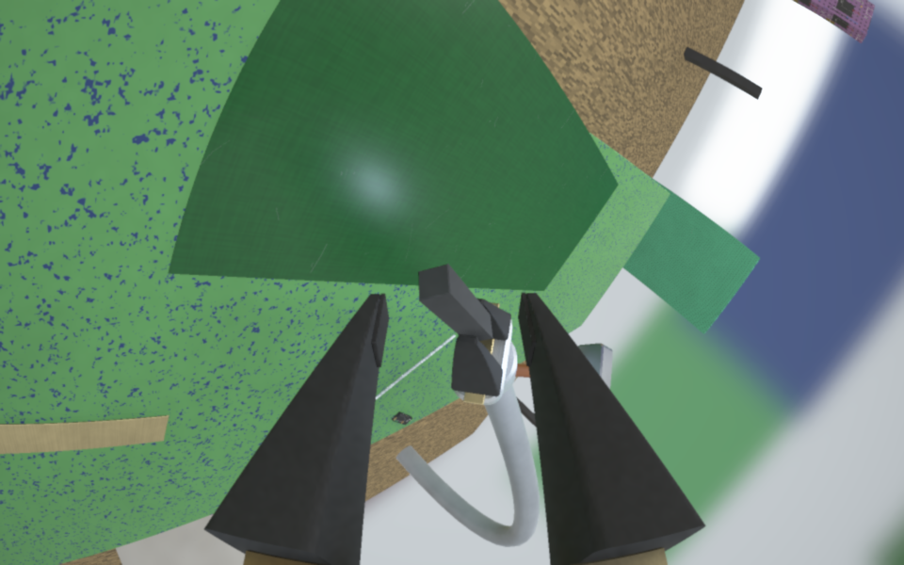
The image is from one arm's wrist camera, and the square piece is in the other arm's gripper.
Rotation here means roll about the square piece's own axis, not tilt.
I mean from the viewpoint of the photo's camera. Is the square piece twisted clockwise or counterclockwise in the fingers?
counterclockwise
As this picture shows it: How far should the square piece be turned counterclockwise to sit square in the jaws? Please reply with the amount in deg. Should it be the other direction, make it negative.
-16
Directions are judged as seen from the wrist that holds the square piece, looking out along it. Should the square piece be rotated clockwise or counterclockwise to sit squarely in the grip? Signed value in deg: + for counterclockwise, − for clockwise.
16
